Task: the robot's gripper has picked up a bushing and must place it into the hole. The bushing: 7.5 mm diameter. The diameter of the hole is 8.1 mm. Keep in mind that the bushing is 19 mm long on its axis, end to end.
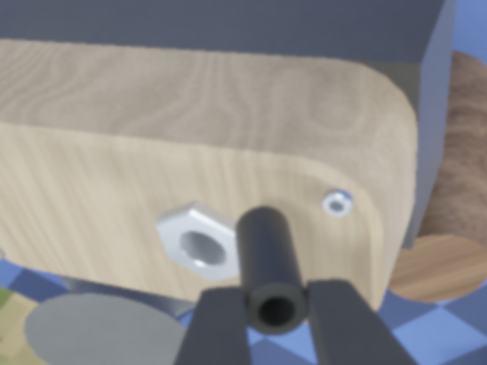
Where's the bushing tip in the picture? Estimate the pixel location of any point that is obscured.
[261, 231]
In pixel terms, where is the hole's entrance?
[202, 249]
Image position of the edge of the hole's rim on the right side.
[225, 260]
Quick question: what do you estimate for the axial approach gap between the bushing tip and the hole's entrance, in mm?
4.2 mm
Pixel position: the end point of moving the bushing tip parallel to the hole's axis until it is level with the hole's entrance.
[272, 208]
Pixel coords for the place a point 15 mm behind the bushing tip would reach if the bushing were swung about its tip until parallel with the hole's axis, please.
[222, 320]
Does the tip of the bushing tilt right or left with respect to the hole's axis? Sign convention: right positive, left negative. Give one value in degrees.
-15
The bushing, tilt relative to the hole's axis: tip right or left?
Left
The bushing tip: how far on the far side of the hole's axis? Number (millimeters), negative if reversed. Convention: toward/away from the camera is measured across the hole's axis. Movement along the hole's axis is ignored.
-16.4
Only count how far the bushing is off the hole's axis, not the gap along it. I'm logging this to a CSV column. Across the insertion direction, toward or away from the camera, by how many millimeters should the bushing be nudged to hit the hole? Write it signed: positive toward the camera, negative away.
-16.4
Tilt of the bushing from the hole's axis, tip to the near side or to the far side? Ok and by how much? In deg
Far side, 29°
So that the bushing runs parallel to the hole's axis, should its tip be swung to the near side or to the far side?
Near side
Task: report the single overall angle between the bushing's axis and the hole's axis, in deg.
32°
